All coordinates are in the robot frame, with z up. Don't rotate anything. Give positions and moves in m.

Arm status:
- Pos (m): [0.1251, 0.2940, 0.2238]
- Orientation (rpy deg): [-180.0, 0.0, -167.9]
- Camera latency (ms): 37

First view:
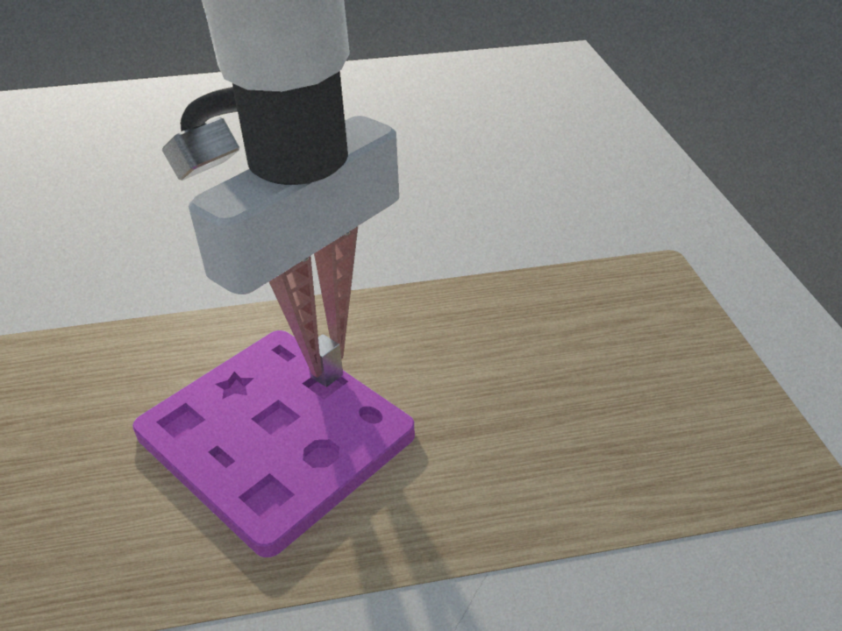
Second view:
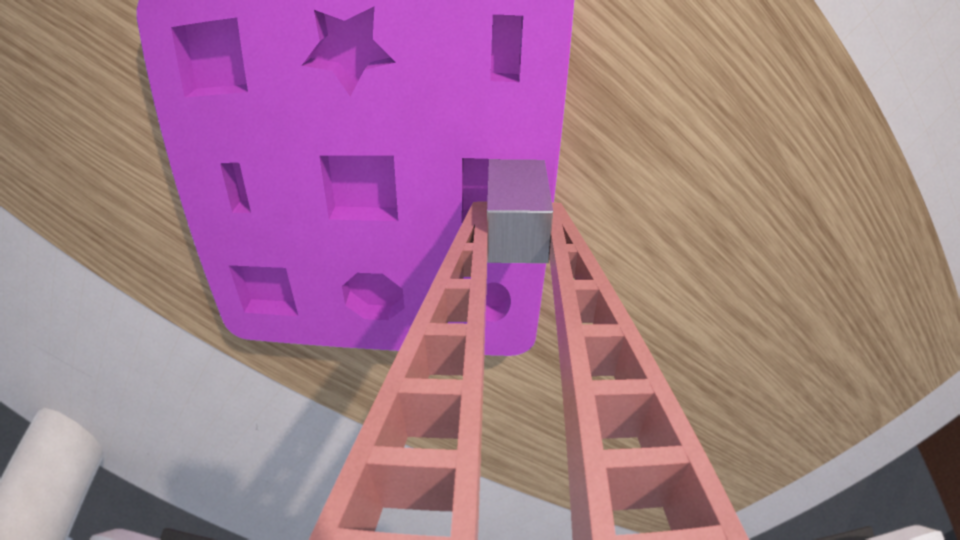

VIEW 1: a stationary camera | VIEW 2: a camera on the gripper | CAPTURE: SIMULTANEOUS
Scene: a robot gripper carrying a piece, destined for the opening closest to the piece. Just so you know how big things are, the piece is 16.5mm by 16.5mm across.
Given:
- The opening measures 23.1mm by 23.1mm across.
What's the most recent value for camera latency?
37 ms
